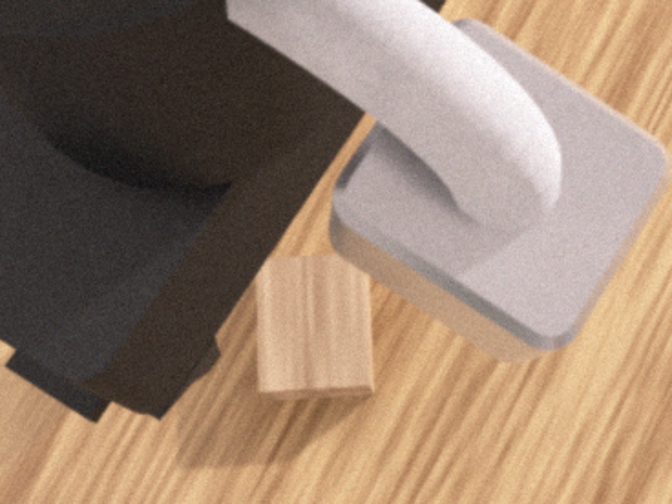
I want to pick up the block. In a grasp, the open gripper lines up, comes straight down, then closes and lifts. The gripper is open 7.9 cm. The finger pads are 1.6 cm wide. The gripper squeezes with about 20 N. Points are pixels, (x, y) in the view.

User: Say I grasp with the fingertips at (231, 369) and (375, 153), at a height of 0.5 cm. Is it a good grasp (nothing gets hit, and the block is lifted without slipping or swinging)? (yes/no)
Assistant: no
